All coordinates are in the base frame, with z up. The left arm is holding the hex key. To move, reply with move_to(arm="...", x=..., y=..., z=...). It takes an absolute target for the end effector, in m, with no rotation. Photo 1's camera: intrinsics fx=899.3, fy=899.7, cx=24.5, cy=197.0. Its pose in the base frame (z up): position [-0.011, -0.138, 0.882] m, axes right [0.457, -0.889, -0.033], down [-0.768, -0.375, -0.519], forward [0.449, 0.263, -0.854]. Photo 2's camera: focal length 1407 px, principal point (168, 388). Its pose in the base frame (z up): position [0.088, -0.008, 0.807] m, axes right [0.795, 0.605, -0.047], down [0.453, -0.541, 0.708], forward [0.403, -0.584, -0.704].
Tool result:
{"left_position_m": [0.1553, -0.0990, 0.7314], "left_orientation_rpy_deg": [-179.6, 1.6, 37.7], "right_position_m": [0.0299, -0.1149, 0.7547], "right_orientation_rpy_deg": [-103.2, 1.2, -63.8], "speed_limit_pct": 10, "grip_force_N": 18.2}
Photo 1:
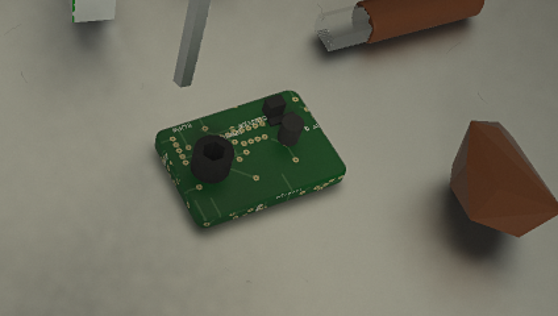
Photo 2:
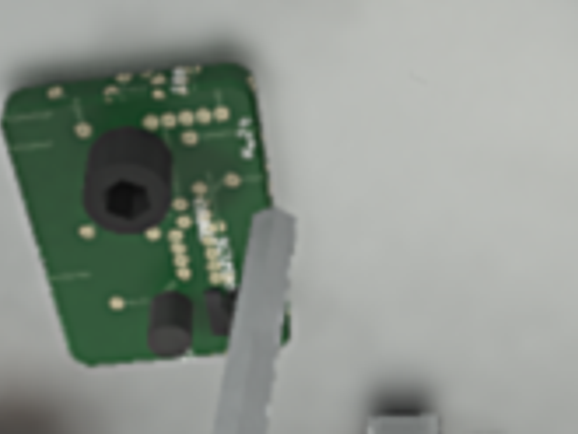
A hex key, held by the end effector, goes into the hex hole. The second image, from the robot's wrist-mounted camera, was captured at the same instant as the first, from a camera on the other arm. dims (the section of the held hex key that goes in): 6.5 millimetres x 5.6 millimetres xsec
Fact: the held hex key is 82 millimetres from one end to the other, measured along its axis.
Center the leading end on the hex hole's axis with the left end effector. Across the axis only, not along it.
move_to(arm="left", x=0.1426, y=-0.1158, z=0.7314)
